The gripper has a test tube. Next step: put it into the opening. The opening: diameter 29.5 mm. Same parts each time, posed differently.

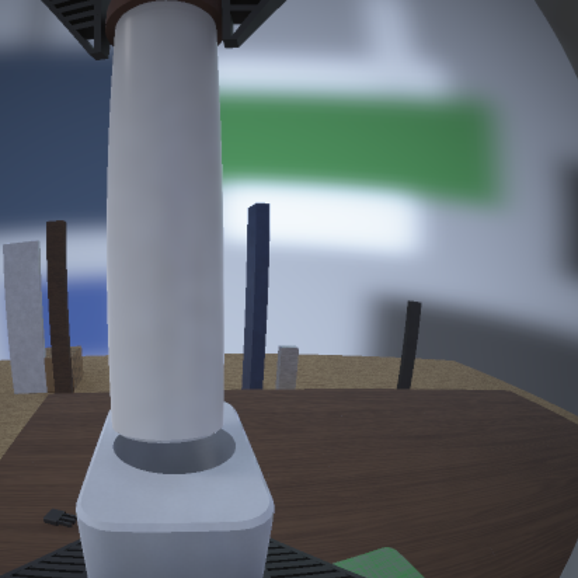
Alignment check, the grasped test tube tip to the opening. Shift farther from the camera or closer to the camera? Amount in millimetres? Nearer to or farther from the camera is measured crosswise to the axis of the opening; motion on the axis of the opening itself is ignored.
Farther, 1.5 mm

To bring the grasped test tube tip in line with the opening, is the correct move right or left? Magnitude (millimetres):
Right, 1.5 mm

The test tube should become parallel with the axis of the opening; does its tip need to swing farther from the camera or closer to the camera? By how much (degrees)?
Farther, 8 degrees

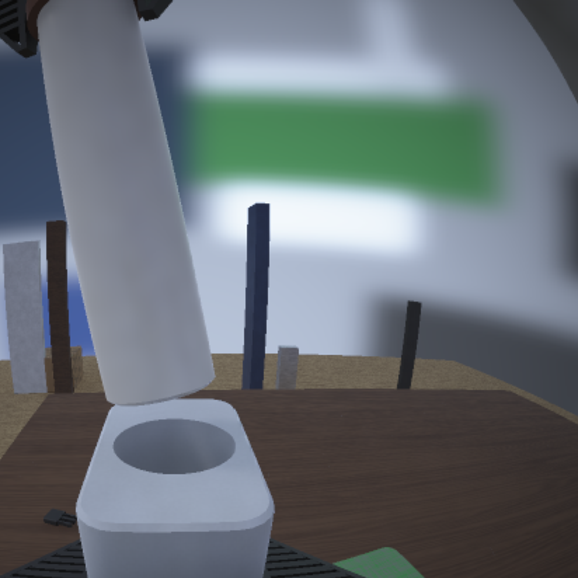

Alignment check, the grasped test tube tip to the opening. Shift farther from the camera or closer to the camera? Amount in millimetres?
Closer, 1.9 mm

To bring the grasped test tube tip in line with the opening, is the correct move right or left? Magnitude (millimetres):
Right, 3.0 mm

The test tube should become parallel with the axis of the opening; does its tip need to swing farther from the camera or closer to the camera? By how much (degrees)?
Farther, 6 degrees

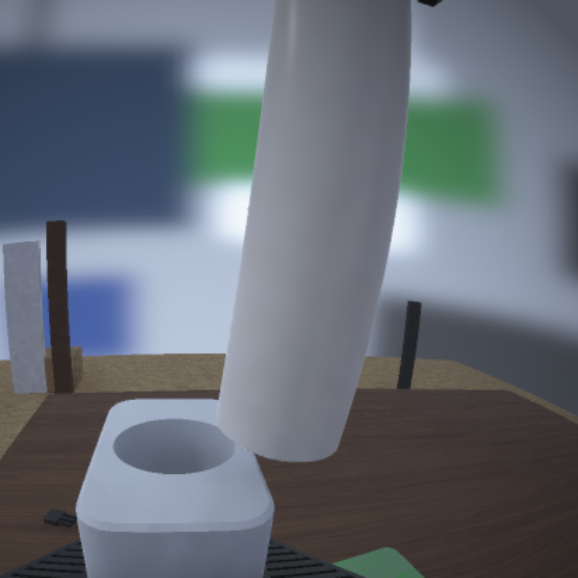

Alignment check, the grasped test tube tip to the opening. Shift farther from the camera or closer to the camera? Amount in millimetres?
Farther, 11.0 mm

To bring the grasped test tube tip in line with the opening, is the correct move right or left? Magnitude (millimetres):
Left, 22.5 mm

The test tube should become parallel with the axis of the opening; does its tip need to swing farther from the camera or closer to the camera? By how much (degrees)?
Closer, 3 degrees

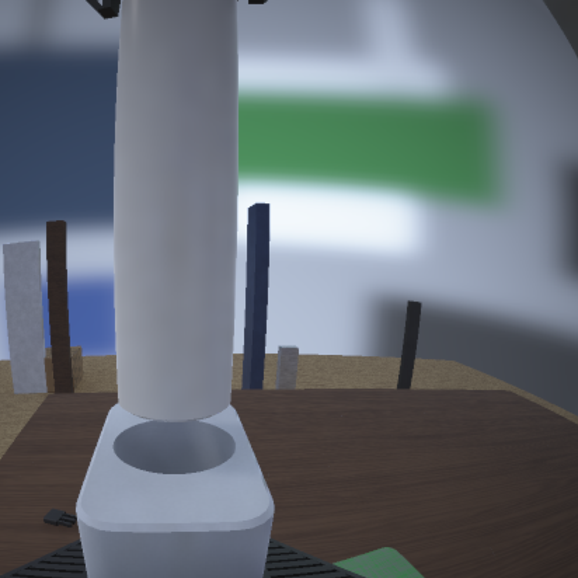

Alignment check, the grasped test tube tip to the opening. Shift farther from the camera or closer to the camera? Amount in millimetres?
0.0 mm

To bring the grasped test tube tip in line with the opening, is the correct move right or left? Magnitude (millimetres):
0.0 mm

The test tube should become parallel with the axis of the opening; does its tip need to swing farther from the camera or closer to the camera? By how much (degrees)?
0 degrees

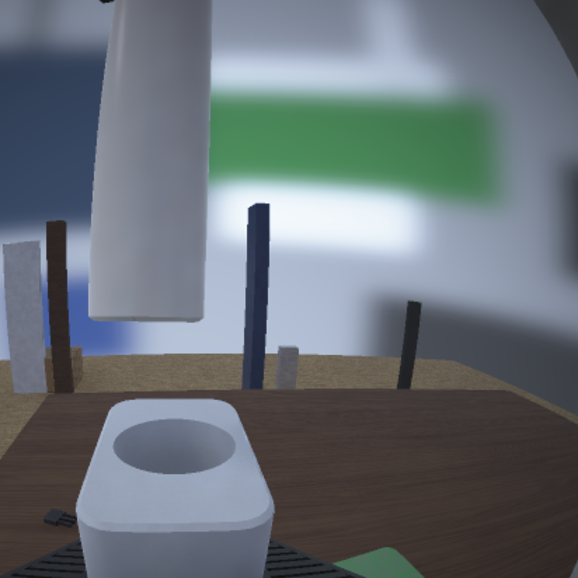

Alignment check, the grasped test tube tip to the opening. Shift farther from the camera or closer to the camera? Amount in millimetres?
Closer, 2.7 mm

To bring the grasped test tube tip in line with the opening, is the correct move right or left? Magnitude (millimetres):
Right, 6.3 mm

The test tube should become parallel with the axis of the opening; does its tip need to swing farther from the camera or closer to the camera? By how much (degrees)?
Farther, 8 degrees

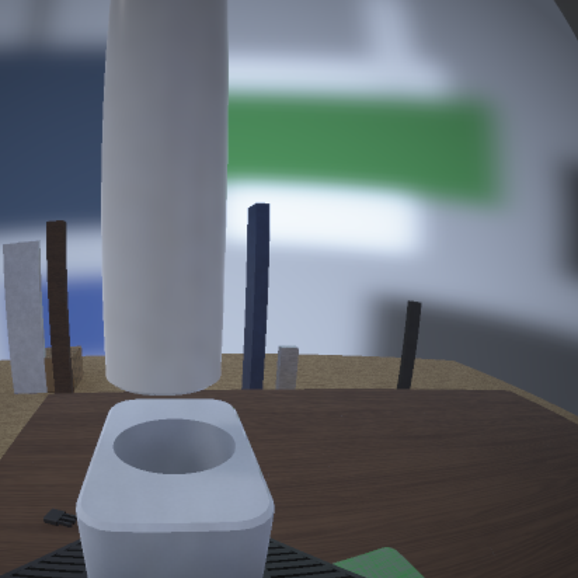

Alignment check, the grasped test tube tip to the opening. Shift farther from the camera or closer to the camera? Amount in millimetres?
Closer, 0.4 mm

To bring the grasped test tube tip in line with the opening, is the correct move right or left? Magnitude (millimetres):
Right, 2.5 mm

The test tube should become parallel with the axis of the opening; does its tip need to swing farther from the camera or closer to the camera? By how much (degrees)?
Closer, 2 degrees
